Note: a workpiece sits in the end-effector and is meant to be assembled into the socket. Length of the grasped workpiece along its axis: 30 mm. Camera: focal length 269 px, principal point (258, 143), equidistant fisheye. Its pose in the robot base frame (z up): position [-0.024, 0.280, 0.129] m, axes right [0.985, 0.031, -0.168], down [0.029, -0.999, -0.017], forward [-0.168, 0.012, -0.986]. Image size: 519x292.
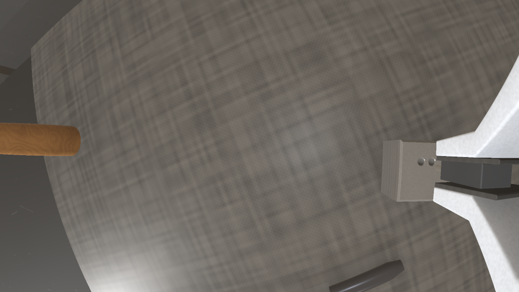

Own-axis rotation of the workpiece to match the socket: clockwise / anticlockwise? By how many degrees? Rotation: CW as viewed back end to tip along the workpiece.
0°

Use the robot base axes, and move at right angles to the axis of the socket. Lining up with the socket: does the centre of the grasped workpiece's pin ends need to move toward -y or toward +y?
+y

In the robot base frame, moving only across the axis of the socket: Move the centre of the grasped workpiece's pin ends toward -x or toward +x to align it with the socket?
+x

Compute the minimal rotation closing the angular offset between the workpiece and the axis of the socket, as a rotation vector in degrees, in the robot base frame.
[0, 0, 0]

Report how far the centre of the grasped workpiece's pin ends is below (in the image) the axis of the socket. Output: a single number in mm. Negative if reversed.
1.5

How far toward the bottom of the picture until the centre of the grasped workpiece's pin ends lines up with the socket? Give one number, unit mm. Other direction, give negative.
-1.5

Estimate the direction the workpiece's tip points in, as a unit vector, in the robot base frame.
[0.00, 0.00, -1.00]

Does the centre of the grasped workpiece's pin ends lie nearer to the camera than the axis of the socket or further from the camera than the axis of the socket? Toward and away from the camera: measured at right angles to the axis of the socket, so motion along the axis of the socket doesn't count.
nearer

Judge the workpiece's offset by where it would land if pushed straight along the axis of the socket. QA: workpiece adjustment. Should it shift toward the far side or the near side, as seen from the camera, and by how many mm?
Far side, 1.8 mm

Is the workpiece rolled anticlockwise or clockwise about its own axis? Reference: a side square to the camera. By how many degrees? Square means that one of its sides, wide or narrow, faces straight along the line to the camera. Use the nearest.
anticlockwise, 6°

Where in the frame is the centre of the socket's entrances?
(426, 161)

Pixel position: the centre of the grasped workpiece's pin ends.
(443, 167)

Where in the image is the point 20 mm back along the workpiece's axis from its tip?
(475, 172)

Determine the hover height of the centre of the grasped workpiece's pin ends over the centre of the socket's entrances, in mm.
18.0 mm

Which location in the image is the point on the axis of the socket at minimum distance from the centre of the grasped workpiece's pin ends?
(448, 164)

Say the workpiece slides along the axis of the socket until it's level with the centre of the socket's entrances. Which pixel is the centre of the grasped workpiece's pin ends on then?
(422, 164)

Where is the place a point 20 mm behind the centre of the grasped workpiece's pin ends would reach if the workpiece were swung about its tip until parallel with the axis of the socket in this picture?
(475, 172)

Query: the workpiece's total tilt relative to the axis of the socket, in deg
0°
